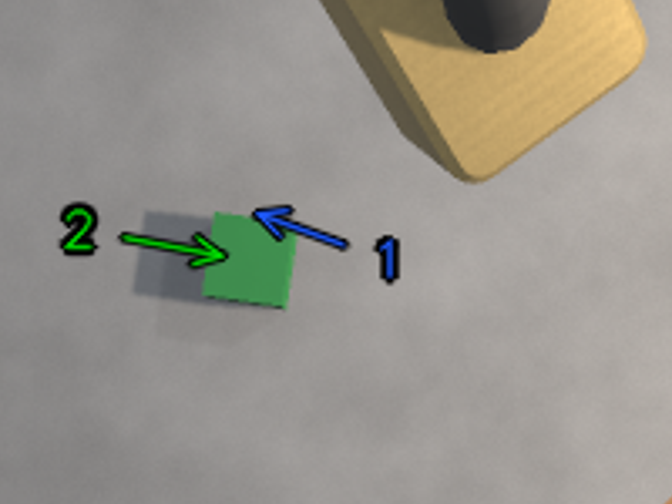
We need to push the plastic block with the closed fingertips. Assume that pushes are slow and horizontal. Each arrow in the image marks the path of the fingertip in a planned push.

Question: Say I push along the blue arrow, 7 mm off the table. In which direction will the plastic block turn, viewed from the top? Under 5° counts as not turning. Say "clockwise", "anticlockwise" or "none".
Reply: anticlockwise
